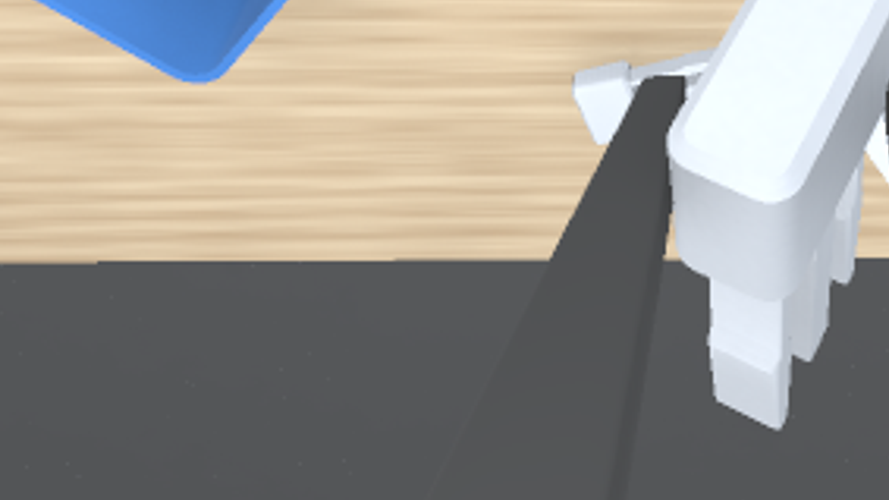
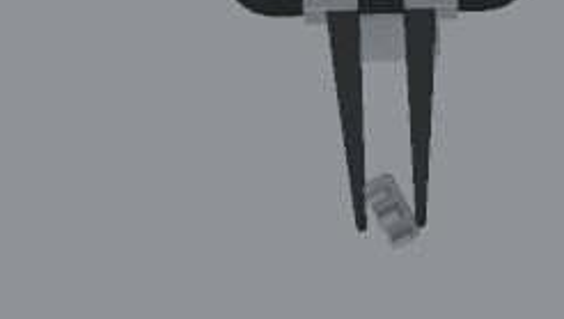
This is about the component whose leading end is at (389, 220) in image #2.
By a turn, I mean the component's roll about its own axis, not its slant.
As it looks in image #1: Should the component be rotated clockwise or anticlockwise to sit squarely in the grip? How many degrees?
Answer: anticlockwise, 25 degrees
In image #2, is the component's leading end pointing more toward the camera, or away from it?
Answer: toward
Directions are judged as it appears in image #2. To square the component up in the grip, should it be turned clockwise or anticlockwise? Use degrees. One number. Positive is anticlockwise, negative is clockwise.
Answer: -25
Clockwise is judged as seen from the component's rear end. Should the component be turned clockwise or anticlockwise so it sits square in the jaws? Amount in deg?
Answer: anticlockwise, 25 degrees
